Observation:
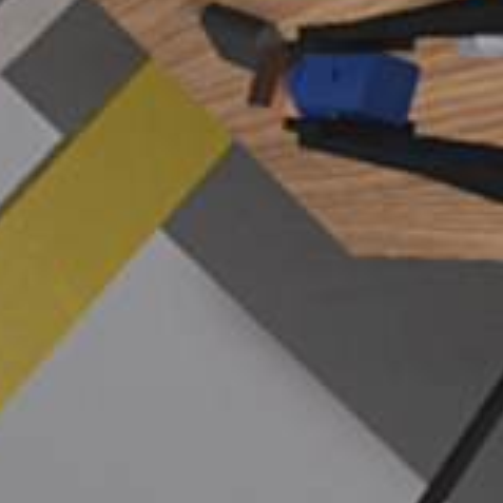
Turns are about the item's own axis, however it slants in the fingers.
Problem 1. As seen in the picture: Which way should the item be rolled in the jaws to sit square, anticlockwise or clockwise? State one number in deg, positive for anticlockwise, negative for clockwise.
18

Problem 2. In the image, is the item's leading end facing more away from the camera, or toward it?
Away

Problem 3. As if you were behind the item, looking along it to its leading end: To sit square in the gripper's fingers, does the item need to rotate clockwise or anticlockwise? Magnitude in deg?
Anticlockwise, 18°

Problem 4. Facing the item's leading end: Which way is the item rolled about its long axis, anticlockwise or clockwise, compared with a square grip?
Anticlockwise
